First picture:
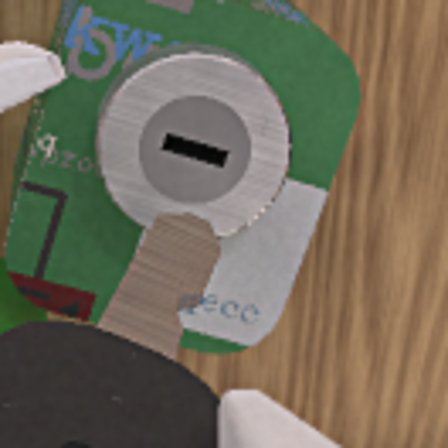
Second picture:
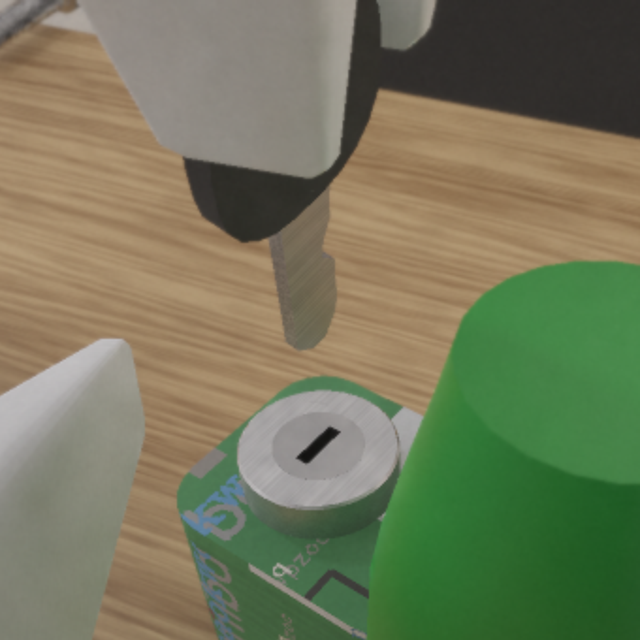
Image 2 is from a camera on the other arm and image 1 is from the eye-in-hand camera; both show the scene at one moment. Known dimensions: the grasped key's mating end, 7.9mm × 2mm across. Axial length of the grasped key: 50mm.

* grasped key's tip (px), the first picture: (195, 224)
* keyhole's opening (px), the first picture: (195, 150)
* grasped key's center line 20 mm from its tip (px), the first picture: (150, 316)
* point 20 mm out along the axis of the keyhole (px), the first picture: (212, 197)
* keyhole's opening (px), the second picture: (318, 445)
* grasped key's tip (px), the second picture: (313, 337)
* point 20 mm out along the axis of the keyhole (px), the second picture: (307, 341)
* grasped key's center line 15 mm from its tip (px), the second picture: (306, 268)
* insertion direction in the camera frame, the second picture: [0.00, 0.68, 0.74]
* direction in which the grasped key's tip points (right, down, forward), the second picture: [-0.05, 0.40, 0.92]
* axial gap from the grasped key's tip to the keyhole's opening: 23.0 mm
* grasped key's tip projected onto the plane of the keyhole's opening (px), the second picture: (326, 458)
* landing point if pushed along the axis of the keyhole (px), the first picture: (177, 166)
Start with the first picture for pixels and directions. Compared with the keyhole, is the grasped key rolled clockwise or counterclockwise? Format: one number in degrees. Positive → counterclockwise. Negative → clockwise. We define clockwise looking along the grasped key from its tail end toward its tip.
-1.9
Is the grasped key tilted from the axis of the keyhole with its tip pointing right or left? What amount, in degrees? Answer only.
19.2° right
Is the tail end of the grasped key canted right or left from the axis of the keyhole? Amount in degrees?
19.2° left
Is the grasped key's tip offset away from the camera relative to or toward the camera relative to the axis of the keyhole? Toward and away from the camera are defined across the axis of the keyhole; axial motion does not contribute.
away
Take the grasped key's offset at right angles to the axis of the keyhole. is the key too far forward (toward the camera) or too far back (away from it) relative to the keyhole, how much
too far back, 1.3 mm
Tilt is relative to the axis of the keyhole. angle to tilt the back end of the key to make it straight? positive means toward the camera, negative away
+2.1°
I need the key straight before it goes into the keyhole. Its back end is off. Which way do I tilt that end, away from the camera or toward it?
Toward the camera.
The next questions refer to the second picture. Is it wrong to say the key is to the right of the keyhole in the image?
No
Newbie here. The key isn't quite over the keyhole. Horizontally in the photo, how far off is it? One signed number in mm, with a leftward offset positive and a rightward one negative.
-0.9 mm
